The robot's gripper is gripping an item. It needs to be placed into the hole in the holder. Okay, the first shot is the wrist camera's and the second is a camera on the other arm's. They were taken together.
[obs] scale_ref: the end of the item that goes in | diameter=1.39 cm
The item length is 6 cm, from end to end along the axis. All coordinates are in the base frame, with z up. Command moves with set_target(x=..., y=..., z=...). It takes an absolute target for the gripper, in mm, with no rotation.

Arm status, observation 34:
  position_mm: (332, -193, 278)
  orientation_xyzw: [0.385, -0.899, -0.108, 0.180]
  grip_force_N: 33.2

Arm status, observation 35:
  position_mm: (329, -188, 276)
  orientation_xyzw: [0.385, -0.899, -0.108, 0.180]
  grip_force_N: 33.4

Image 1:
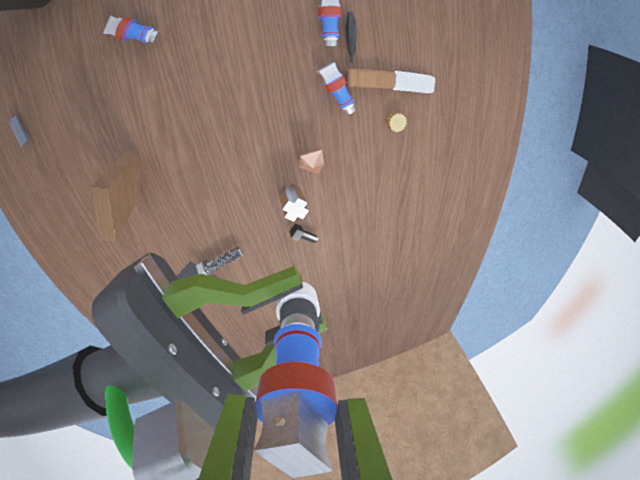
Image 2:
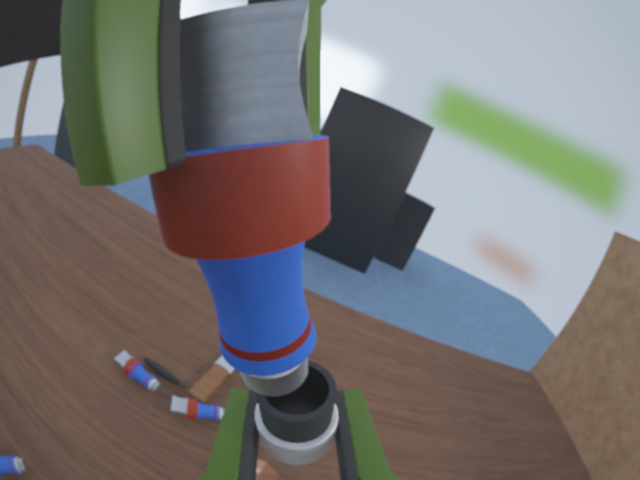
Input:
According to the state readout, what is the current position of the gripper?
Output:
(329, -188, 276)
